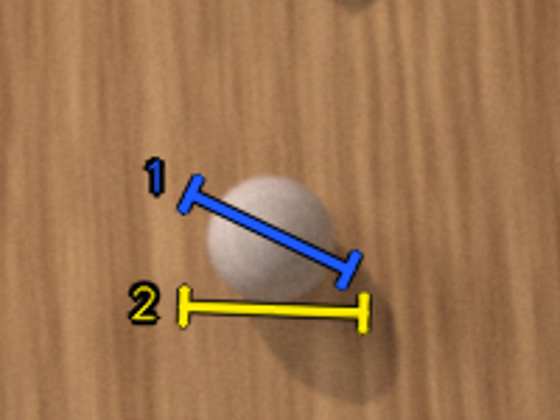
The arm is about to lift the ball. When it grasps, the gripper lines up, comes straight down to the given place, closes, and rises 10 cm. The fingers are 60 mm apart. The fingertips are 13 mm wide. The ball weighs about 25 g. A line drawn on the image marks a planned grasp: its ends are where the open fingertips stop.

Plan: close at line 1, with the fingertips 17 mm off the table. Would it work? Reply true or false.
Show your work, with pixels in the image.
Open fingertips: [190, 194] and [348, 270]
Way in: clear.
The fingers overlap it by 25 mm from their tips.
Width at the pads: 42 mm
Once gripped, the pads press on it head-on.
Weight: about 25 g
Center of mass: [271, 239], 3 mm horizontally from the middle of where it's gripped
The pads can hold that.
Answer: true
